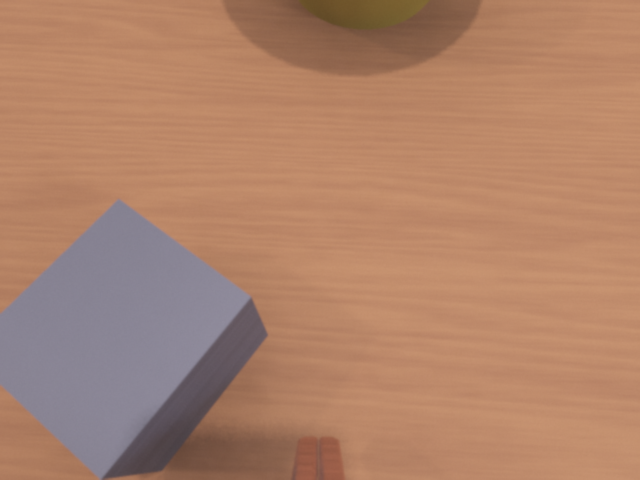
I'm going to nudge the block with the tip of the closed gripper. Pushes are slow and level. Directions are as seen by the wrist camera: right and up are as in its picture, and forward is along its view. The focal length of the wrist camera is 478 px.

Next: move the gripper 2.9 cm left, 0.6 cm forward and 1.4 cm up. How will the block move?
It slides along with almost no turn.

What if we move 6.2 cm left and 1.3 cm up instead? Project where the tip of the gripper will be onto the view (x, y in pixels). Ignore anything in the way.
[19, 384]
